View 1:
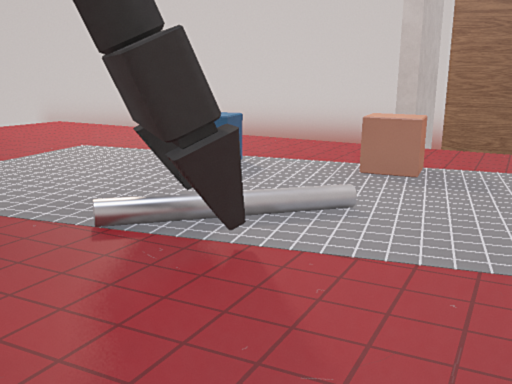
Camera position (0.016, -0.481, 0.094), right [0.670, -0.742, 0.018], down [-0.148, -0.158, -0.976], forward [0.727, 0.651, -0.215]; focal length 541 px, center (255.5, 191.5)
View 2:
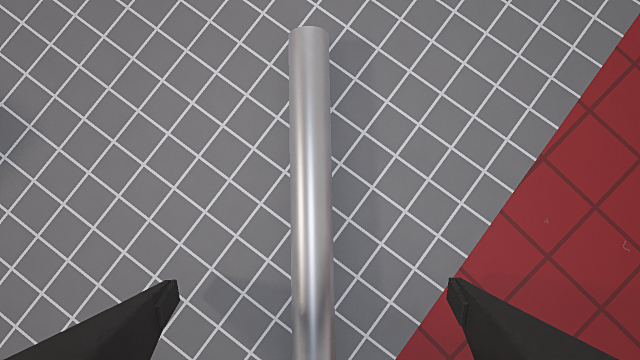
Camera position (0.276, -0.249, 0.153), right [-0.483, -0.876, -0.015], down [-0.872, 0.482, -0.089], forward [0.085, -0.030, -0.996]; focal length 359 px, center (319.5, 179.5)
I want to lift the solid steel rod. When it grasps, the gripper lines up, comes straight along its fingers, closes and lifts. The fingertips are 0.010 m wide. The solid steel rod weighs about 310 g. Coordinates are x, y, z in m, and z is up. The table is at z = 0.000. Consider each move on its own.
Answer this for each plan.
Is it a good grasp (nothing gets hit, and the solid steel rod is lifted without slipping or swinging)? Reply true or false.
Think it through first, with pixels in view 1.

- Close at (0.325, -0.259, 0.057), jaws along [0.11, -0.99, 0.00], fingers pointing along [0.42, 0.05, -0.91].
Open fingertips: (255, 123) and (388, 134)
Their height above the table: 0.057 m
Way in: clear.
Between the pads: nothing. They close 0.042 m short of it.
Answer: false

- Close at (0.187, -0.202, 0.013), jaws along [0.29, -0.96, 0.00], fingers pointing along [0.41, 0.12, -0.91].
Open fingertips: (35, 198) and (173, 219)
Their height above the table: 0.013 m
Way in: clear.
The fingers overlap it by 0.003 m from their tips.
They meet a corner or a slope.
That's too steep for friction to hold.
Answer: false

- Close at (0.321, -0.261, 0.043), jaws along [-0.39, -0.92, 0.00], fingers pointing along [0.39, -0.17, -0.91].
Open fingertips: (279, 138) and (358, 159)
Their height above the table: 0.043 m
Way in: clear.
Between the pads: nothing. They close 0.027 m short of it.
Answer: false

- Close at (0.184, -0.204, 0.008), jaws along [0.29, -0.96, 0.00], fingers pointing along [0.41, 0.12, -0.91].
Open fingertips: (33, 206) and (172, 229)
Their height above the table: 0.008 m
Way in: clear.
The fingers overlap it by 0.005 m from their tips.
They meet a corner or a slope.
That's too steep for friction to hold.
Answer: false

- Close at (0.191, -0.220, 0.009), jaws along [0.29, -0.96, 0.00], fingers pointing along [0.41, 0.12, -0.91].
Open fingertips: (55, 208) and (200, 232)
Their height above the table: 0.009 m
Way in: clear.
The fingers overlap it by 0.006 m from their tips.
They only catch its edge, so the first finger pushes it aside.
Answer: false

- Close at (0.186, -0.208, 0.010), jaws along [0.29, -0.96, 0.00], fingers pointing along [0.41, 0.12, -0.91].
Open fingertips: (39, 204) and (179, 227)
Their height above the table: 0.010 m
Way in: clear.
The fingers overlap it by 0.005 m from their tips.
They meet a corner or a slope.
That's too steep for friction to hold.
Answer: false
